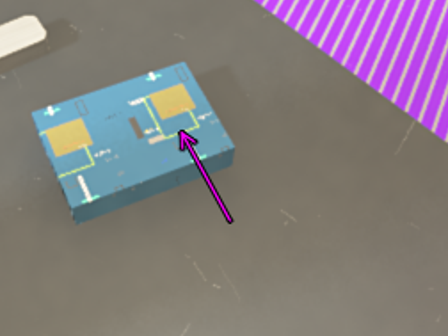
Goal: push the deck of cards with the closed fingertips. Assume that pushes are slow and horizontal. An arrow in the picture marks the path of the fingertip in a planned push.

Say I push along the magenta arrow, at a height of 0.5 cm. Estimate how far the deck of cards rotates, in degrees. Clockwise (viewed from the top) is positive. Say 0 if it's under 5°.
-27
